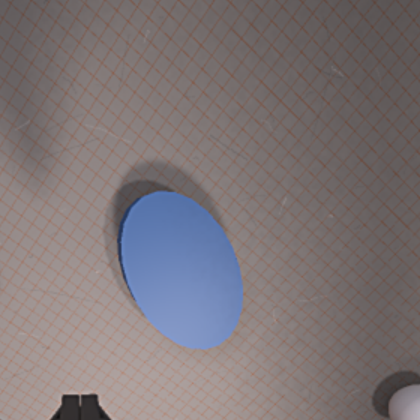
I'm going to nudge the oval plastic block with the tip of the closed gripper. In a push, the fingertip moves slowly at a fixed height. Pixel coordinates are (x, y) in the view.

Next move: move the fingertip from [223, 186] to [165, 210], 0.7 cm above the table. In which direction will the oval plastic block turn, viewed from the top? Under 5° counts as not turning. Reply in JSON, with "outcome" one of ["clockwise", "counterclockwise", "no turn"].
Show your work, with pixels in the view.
In the view, it goes mostly left.
The center of mass is at [178, 273].
The push's line passes above the center of mass.
Pushing left, above the center of mass, turns it counterclockwise.
Answer: {"outcome": "counterclockwise"}
